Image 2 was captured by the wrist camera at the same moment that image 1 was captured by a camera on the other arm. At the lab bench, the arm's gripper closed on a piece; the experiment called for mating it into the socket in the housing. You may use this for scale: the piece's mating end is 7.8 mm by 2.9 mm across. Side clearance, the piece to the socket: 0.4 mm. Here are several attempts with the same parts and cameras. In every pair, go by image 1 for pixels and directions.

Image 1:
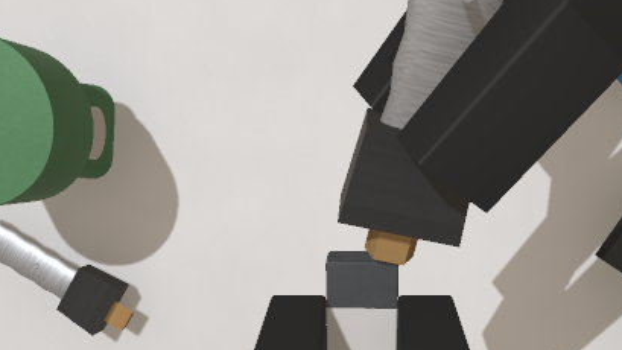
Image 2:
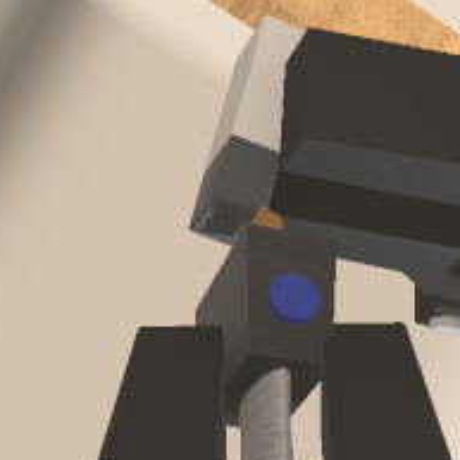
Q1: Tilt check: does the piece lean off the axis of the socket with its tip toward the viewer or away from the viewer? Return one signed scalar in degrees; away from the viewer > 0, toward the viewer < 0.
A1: 10.5
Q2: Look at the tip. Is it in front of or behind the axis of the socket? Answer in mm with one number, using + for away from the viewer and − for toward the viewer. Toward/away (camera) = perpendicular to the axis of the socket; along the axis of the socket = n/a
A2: -3.3
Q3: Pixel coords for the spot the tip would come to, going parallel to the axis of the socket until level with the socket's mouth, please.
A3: (388, 263)

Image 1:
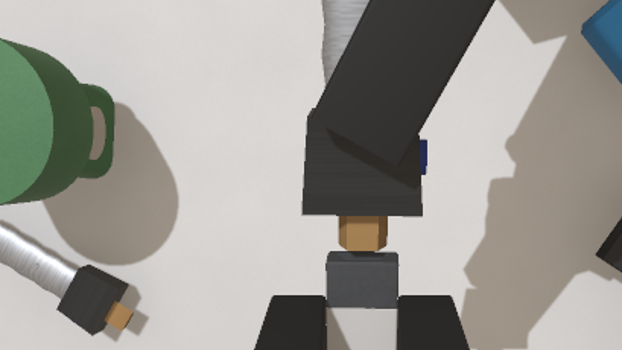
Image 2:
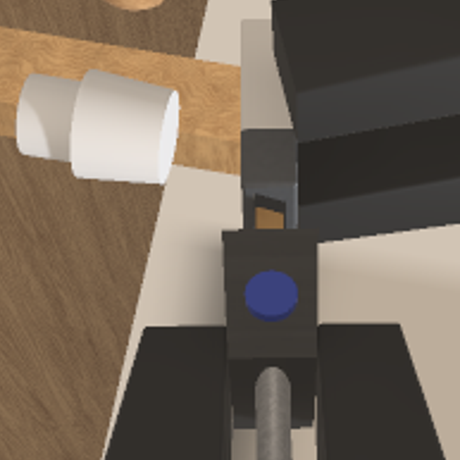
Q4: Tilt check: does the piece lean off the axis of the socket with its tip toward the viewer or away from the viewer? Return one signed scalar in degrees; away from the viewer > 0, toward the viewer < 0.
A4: 0.0
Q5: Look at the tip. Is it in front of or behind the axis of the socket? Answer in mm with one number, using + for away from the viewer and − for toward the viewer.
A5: 0.0
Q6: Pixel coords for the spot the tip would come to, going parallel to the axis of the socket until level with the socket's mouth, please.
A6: (362, 256)

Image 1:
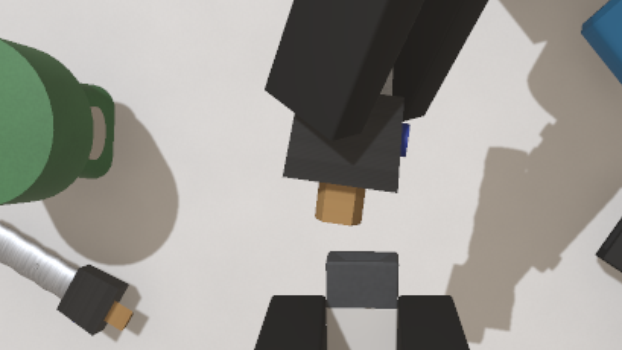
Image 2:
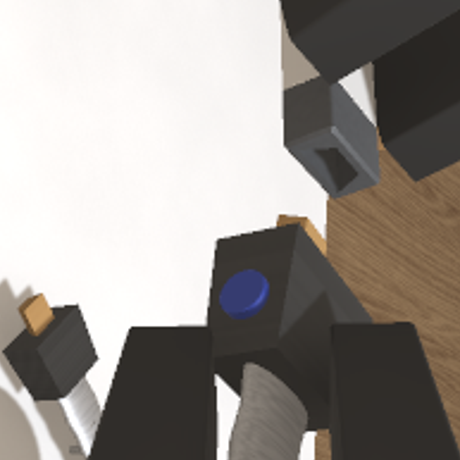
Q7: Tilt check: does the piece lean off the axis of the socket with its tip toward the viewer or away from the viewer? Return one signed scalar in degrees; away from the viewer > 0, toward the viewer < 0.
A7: -7.0
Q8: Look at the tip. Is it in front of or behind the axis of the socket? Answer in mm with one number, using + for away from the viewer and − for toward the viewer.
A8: 6.1
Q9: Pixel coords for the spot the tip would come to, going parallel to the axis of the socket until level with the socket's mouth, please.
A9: (337, 244)

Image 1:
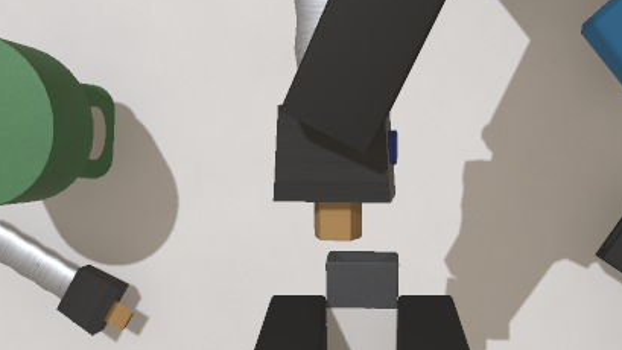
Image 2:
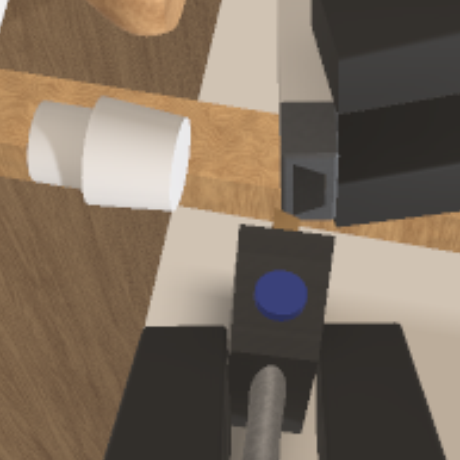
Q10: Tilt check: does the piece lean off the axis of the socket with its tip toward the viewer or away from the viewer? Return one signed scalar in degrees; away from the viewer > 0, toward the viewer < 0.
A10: -6.0
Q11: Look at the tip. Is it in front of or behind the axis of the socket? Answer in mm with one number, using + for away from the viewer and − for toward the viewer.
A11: 2.9
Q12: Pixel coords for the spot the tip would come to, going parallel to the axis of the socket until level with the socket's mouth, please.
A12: (336, 250)
